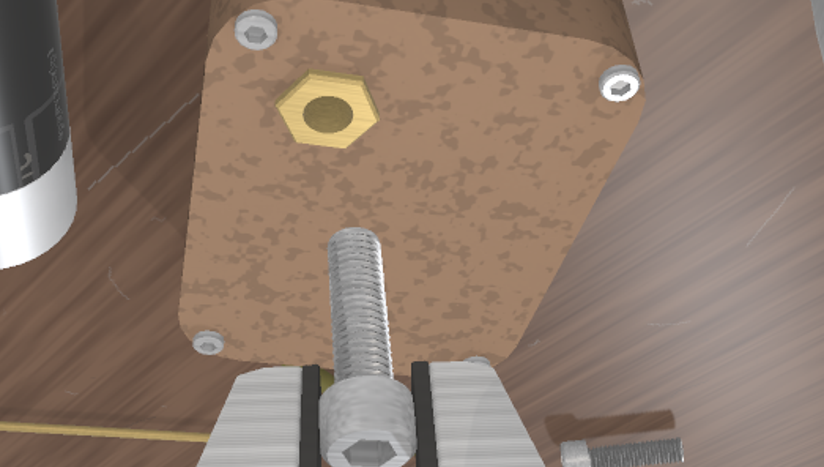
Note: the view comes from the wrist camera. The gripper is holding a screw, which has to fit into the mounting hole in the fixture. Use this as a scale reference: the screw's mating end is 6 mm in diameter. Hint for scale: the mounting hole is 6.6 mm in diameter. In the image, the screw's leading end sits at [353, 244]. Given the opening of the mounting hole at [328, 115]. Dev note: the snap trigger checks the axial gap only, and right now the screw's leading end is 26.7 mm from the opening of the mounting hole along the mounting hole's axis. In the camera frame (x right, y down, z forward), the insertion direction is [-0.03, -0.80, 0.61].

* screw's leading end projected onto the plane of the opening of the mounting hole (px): [349, 81]
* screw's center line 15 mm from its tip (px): [361, 351]
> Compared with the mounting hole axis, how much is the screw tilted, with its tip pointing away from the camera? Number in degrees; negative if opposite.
3
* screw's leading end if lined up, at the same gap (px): [329, 276]
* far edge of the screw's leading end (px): [353, 261]
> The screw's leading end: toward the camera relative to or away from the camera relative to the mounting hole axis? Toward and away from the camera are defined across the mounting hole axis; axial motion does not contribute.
toward
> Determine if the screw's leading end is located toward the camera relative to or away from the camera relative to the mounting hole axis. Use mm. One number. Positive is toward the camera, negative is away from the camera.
6
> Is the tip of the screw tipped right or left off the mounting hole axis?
left
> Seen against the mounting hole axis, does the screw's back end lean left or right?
right
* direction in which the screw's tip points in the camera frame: [-0.07, -0.76, 0.64]
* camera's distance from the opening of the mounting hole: 14.3 cm
